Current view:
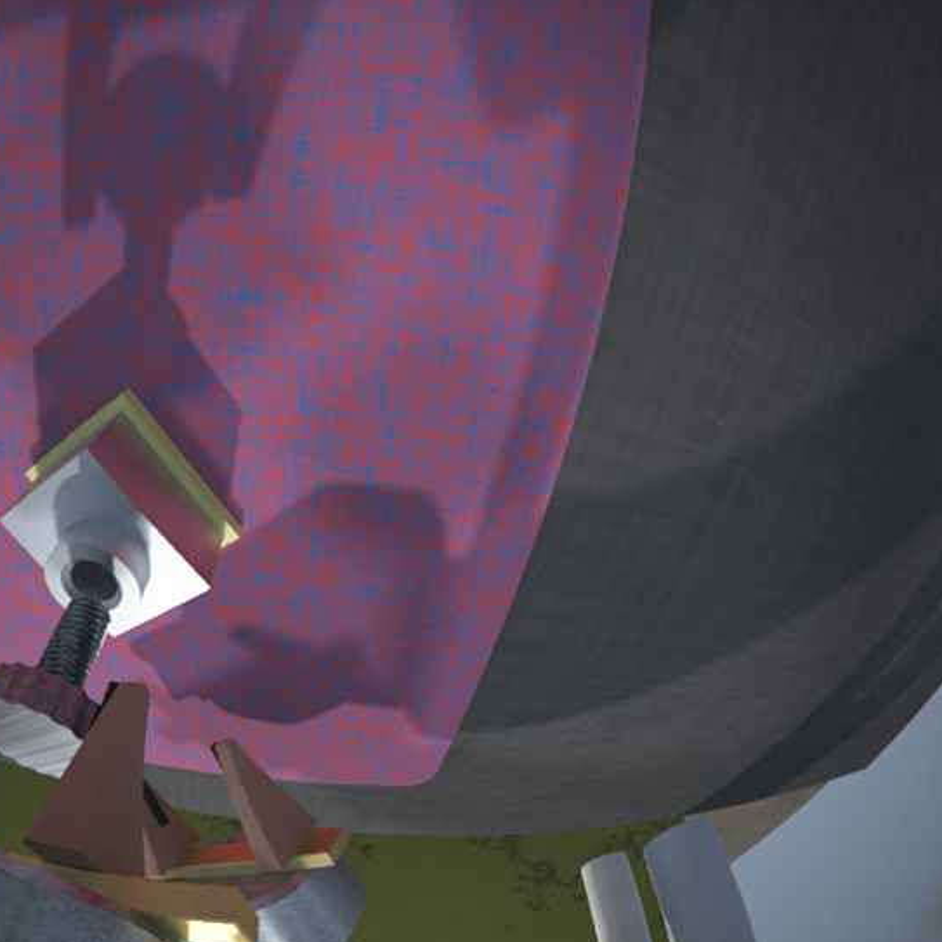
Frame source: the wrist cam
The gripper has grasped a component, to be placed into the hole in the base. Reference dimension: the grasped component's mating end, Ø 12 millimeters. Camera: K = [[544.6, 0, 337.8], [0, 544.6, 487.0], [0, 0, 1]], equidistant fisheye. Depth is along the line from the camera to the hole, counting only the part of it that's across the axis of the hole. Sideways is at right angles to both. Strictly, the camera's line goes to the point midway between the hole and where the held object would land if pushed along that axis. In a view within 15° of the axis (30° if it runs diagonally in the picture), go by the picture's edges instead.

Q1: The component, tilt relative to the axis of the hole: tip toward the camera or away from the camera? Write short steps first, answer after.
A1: If it were straight, the component would be seen about 49° from end-on
It's seen about 51° from end-on
Its tail end leans 51 - 49 = 2° away from the camera, so its tip points toward the camera
=> toward
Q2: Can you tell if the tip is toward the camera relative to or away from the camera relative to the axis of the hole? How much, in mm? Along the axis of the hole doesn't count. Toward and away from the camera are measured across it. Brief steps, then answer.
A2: Tip at (90, 612), hole at (91, 586)
Gap along the axis ≈ 4.9 mm
Pushed straight in, it lands at (96, 599)
Its miss has a component of 8.7 px away from the camera
Scale that way ≈ 2.65 px/mm
Offset = 8.7 / 2.65 = 3.3 mm
=> away, 3.3 mm
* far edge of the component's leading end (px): (83, 624)
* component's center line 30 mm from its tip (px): (46, 708)
